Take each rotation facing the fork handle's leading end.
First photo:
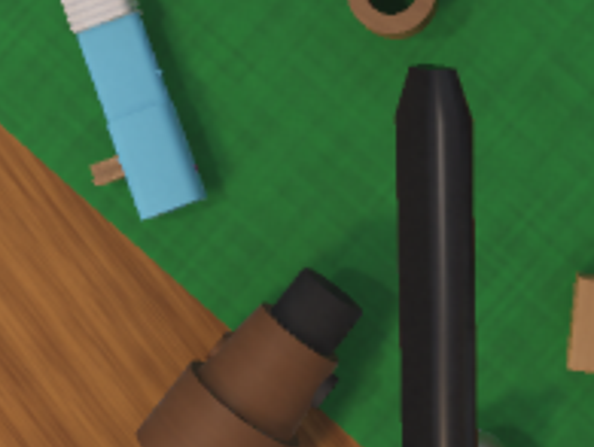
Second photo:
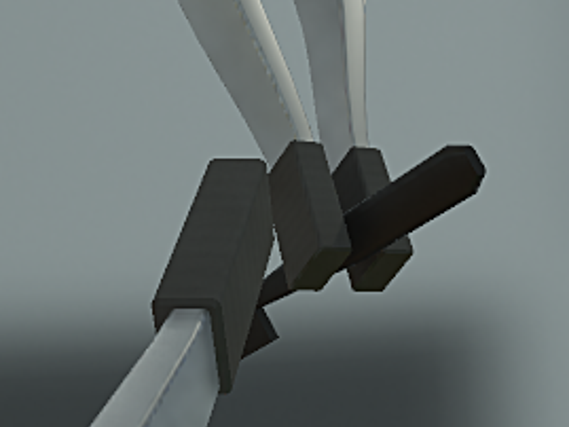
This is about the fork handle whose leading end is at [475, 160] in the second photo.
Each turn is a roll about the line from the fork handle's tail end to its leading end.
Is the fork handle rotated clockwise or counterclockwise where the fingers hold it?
Counterclockwise
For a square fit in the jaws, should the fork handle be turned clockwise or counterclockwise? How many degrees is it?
28° clockwise
